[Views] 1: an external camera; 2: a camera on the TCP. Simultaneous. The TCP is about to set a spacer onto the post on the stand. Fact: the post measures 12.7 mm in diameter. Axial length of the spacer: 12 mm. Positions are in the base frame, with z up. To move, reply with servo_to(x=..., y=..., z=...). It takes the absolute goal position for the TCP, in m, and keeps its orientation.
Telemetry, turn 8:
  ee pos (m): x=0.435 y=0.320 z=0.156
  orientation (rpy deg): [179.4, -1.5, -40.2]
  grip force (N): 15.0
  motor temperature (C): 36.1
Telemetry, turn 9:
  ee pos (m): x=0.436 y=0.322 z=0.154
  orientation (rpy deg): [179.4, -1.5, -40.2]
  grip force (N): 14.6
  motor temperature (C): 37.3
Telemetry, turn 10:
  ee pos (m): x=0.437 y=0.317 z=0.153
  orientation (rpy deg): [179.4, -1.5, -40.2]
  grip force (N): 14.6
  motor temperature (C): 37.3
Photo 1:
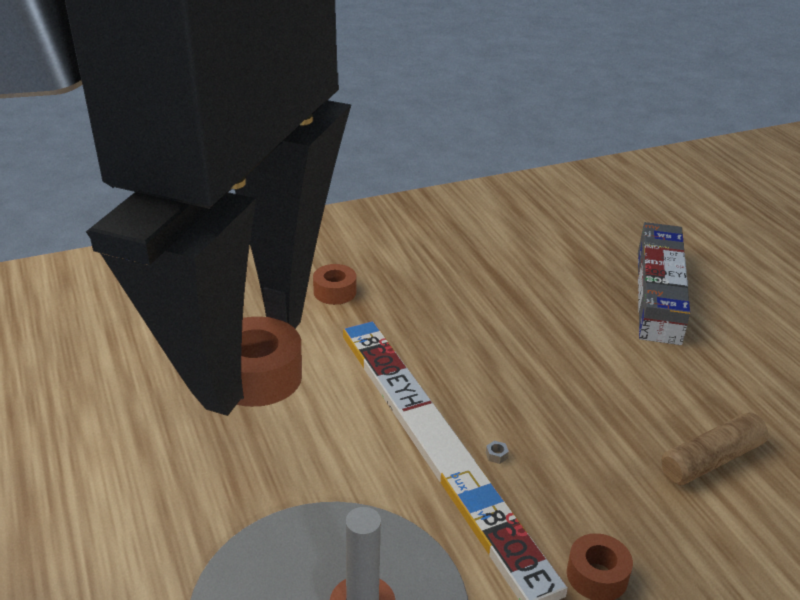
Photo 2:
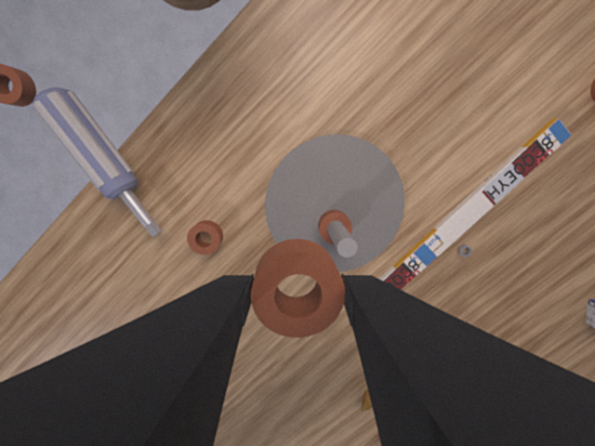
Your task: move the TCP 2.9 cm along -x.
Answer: servo_to(x=0.408, y=0.317, z=0.153)
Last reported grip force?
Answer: 14.6 N
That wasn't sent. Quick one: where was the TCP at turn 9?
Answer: x=0.436 y=0.322 z=0.154
